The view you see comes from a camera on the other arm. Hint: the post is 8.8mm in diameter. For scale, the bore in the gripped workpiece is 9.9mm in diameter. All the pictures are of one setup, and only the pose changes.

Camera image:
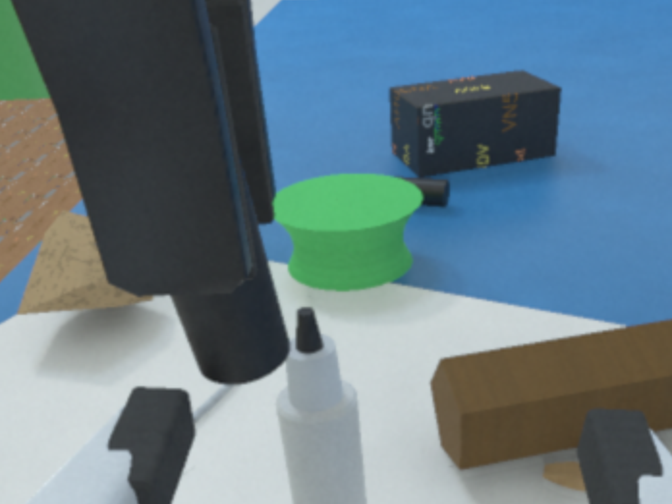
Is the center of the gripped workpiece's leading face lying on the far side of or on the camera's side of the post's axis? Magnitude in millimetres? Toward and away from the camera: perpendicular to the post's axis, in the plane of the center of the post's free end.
camera's side, 16 mm
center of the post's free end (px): (305, 310)
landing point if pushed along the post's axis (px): (249, 379)

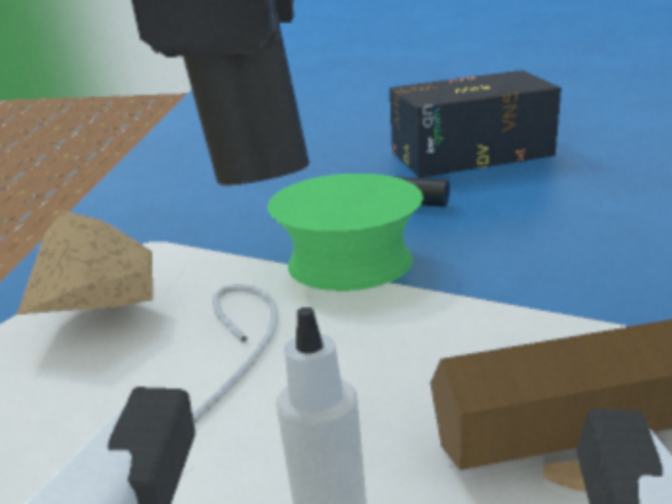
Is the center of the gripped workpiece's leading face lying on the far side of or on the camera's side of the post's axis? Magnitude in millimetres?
camera's side, 4 mm
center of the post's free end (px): (305, 310)
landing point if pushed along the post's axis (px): (286, 327)

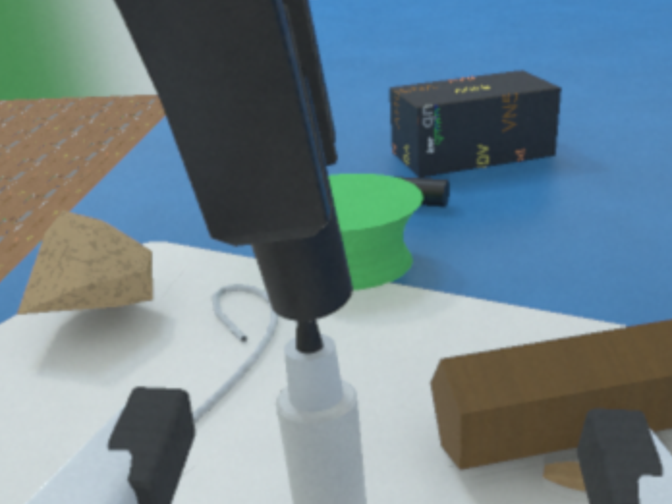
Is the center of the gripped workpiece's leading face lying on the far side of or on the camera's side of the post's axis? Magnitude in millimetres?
camera's side, 4 mm
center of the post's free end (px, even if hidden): (305, 310)
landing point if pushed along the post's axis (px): (315, 323)

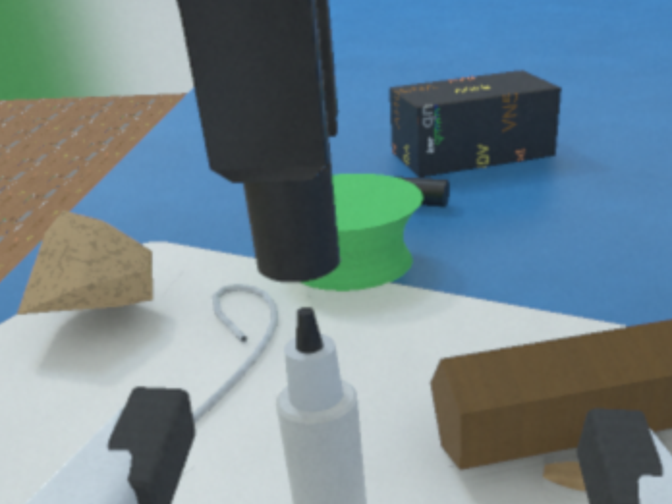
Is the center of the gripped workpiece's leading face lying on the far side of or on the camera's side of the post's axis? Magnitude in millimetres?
0 mm
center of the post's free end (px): (305, 310)
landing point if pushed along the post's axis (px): (305, 310)
